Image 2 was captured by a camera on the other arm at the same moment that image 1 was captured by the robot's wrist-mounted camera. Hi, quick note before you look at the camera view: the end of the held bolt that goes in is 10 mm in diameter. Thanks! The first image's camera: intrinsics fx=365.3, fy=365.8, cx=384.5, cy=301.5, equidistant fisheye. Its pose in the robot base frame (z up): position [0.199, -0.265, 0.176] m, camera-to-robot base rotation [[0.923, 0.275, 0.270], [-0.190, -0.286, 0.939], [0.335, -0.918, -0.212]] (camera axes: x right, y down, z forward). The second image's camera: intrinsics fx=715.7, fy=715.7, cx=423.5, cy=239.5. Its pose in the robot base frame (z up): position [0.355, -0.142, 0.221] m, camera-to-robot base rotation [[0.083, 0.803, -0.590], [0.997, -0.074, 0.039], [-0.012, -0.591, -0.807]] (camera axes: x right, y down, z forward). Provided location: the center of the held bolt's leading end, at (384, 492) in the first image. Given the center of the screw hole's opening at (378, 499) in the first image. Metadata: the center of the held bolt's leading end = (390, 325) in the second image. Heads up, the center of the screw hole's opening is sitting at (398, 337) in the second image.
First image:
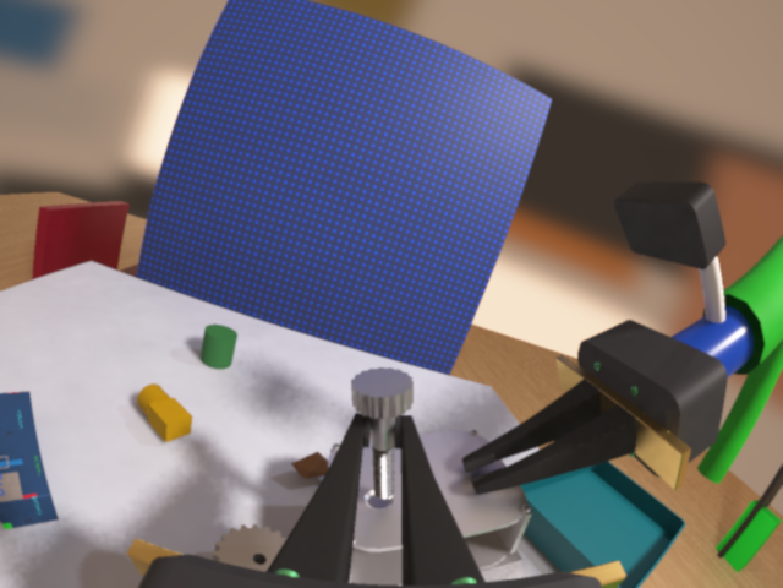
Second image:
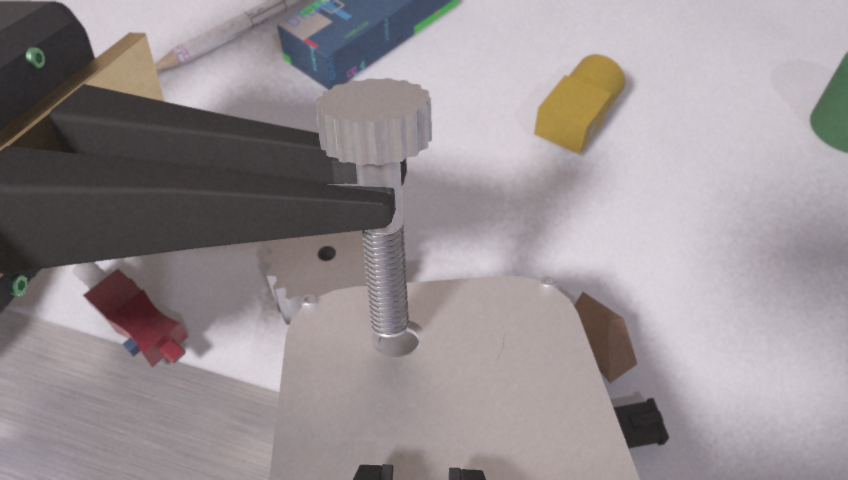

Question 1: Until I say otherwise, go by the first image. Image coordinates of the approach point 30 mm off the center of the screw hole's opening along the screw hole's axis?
(380, 453)
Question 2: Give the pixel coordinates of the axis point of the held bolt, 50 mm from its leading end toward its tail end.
(382, 405)
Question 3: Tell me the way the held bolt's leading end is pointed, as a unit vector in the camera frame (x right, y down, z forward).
[0.01, 0.96, 0.28]
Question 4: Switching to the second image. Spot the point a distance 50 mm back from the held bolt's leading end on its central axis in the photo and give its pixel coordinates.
(376, 147)
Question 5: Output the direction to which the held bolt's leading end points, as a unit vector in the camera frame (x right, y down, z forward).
[0.03, 0.84, 0.55]
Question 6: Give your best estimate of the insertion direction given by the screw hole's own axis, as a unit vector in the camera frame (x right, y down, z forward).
[0.04, 0.81, 0.59]
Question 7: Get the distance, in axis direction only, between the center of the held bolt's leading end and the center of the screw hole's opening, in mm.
6.4 mm
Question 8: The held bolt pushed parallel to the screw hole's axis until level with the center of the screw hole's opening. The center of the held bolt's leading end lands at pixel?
(391, 343)
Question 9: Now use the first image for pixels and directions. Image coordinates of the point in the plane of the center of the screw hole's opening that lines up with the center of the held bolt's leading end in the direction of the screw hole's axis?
(383, 501)
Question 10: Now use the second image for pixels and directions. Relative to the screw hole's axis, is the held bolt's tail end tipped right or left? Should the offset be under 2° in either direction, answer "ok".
ok
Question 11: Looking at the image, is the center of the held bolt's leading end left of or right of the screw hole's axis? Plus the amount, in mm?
Left, 1.9 mm
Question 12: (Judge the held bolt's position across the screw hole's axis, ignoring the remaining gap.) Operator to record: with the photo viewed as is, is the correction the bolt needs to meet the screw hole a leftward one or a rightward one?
Rightward
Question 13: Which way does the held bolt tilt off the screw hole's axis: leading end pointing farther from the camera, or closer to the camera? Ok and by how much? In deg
Closer, 3°
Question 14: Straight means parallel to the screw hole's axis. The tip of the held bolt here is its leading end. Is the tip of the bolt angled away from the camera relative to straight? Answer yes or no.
no
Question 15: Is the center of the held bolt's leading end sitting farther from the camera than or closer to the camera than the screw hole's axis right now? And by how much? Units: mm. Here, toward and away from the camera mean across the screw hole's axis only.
Closer, 2.0 mm
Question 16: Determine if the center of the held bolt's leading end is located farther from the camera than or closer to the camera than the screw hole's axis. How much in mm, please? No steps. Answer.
Closer, 2.0 mm
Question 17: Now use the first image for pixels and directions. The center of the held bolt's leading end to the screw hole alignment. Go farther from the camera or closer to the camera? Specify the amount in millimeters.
Farther, 1.4 mm
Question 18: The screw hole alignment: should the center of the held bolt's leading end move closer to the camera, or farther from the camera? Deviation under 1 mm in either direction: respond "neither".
Farther
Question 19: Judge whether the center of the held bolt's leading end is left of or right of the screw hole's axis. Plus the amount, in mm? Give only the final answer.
Right, 2.4 mm
